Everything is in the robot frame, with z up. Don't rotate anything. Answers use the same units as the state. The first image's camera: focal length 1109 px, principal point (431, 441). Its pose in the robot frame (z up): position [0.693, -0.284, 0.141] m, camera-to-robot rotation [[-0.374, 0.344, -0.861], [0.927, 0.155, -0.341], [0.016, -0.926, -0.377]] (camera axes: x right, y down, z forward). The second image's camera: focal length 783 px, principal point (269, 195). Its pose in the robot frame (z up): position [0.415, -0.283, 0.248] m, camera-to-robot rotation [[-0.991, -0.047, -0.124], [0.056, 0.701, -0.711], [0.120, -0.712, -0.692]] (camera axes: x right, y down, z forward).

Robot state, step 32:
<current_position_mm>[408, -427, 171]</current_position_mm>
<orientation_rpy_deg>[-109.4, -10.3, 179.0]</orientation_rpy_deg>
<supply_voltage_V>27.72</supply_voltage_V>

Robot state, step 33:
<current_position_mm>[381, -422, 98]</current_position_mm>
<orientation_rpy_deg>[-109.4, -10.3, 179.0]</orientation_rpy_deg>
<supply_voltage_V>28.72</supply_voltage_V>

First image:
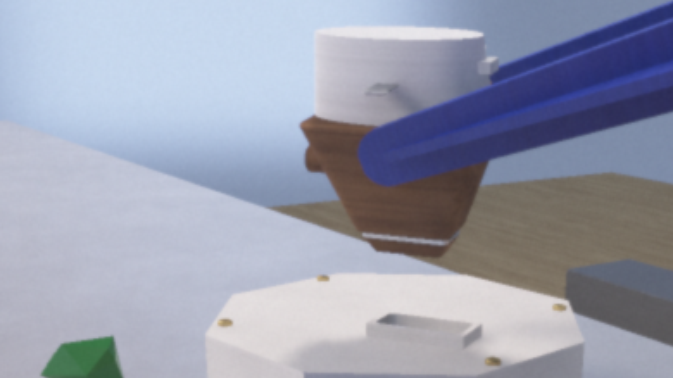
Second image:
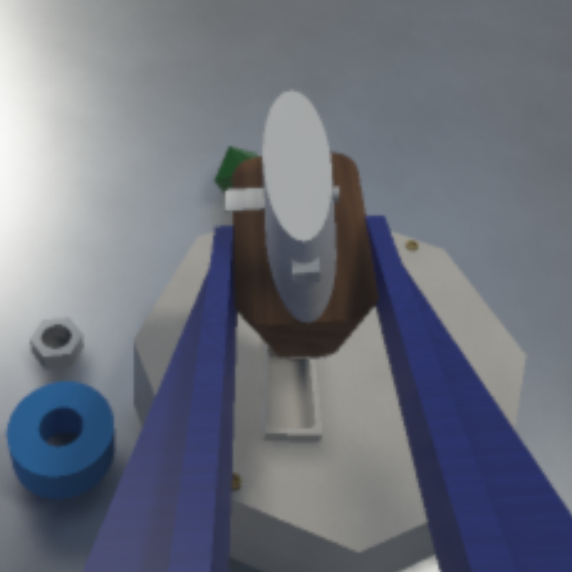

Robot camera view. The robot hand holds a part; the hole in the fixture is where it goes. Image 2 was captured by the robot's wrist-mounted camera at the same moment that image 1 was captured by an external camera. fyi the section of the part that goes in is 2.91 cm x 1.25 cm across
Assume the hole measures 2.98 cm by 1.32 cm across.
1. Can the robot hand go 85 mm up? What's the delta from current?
[0, 0, 85]
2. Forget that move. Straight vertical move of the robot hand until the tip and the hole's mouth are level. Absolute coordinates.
[381, -422, 75]
